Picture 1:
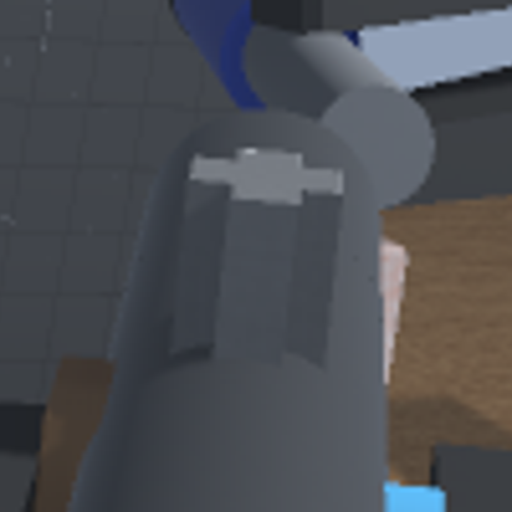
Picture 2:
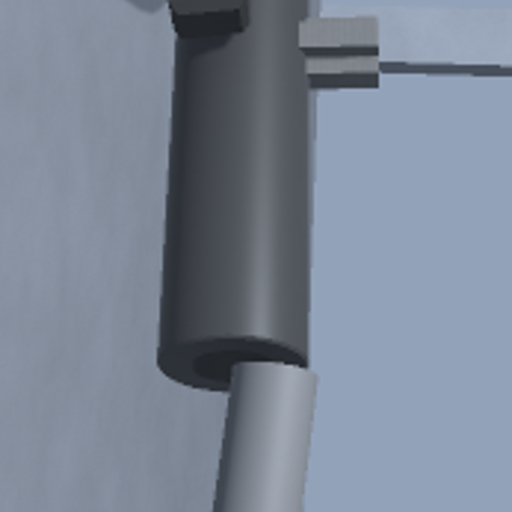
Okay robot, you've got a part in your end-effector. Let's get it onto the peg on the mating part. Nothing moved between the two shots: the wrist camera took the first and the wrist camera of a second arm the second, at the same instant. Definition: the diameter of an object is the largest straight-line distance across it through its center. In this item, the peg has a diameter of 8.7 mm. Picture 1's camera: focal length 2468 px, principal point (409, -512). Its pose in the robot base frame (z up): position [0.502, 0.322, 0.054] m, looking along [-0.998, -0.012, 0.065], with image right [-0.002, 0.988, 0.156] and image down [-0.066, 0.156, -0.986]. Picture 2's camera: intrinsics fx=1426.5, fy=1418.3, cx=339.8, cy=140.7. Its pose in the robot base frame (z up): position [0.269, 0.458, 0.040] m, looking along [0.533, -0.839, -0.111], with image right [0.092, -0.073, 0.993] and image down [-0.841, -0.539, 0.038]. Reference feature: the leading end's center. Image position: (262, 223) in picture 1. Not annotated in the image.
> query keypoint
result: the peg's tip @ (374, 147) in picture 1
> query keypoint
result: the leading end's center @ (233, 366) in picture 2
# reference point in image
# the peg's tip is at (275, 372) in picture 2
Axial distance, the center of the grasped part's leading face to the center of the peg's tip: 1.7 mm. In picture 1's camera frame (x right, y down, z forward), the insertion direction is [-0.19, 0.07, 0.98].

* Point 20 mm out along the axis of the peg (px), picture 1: (429, 208)
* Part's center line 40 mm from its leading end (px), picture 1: (234, 478)
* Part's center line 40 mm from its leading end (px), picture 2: (242, 56)
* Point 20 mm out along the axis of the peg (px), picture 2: (299, 187)
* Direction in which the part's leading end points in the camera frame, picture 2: [0.01, 0.86, -0.51]
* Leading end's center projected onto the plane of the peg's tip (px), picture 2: (231, 382)
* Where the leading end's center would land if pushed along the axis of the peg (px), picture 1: (259, 218)

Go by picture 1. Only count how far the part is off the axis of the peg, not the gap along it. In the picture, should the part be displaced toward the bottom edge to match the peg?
No

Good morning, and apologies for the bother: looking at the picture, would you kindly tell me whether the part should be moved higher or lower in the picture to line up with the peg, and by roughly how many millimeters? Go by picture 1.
Higher, by 4.6 mm

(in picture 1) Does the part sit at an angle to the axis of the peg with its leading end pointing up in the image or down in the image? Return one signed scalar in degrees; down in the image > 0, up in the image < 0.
-6

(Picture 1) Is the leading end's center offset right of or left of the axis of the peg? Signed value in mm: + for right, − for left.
-8.1

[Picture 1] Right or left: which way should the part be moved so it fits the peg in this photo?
right
